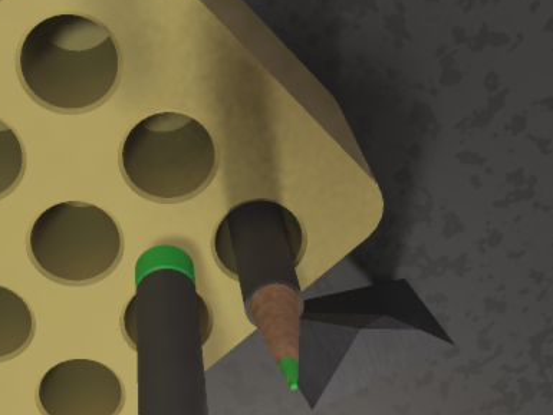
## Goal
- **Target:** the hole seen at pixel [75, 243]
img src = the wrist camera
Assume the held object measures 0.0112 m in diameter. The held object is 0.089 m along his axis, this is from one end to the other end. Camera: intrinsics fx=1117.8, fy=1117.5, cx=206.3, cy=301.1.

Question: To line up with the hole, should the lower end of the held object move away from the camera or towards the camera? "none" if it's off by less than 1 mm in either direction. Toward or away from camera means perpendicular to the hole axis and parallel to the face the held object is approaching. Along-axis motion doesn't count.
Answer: away
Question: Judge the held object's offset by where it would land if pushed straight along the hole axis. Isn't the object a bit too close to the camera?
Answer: Yes
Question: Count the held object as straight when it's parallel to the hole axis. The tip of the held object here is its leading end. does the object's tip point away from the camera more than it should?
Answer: no
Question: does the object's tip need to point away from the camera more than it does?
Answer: yes
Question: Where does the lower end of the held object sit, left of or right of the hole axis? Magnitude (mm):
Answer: 17.5 mm right
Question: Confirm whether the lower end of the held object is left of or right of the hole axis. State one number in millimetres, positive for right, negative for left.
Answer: +17.5
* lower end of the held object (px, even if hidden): [164, 266]
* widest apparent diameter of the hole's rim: 90 px
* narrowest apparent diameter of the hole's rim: 79 px
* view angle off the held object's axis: 34 degrees
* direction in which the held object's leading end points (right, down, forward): [-0.06, -0.58, 0.81]
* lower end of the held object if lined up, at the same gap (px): [72, 285]
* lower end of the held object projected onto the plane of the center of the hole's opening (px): [161, 225]
